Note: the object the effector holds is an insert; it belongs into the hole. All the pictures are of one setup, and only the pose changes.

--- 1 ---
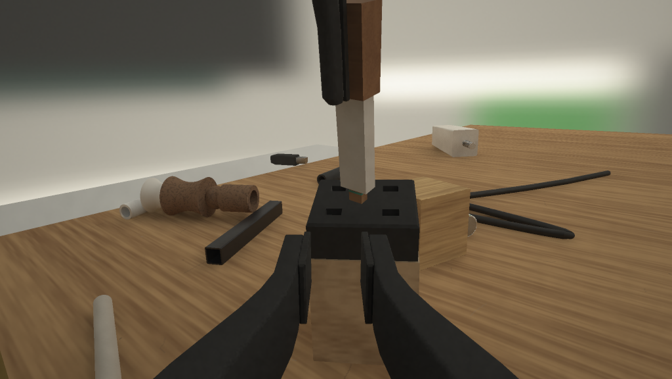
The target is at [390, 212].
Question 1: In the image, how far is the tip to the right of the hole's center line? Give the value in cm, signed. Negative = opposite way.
-1.01
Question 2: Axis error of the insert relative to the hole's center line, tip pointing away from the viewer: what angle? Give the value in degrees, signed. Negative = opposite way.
1
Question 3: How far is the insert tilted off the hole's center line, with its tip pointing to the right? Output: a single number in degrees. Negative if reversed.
0

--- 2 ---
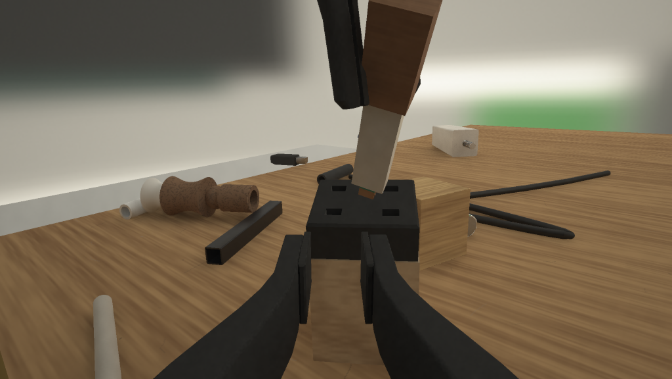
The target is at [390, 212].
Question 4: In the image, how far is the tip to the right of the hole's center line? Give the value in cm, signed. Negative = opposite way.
-0.71
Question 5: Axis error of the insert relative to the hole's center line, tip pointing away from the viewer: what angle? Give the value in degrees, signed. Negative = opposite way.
18
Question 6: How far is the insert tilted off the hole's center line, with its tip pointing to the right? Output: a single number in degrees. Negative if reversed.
-9

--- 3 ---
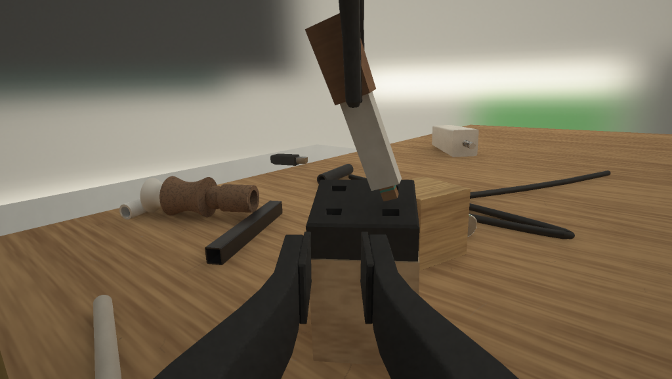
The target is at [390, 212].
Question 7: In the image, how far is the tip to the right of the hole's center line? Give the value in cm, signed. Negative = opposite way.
0.01
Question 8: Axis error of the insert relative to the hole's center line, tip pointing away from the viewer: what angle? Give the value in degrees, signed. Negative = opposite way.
-11
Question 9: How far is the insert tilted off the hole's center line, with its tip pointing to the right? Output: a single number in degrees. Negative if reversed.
19

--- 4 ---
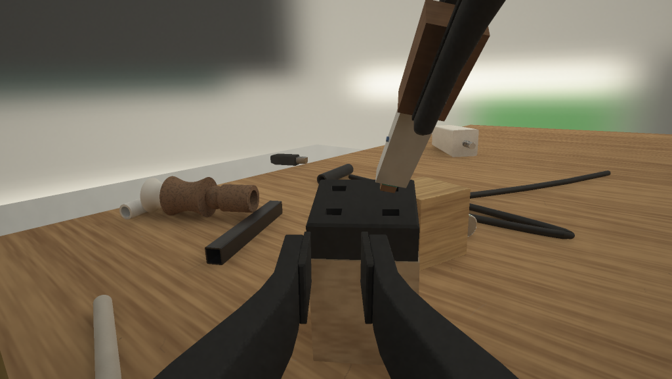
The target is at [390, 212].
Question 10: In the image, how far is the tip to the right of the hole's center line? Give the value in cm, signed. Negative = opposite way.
-0.11
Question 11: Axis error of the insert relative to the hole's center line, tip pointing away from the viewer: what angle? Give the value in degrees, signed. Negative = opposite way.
23
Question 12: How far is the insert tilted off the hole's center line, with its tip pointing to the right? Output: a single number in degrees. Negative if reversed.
-14

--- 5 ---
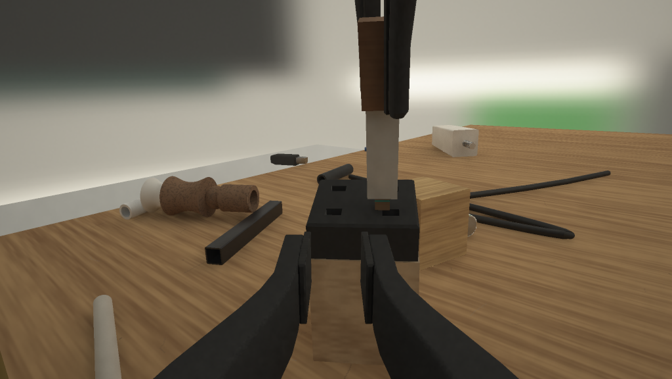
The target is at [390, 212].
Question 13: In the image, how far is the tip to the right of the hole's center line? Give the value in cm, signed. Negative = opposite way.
-0.27
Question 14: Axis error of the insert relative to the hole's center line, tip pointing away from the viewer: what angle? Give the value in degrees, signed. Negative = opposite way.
0
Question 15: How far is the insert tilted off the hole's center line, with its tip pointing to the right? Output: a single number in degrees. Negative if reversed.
0
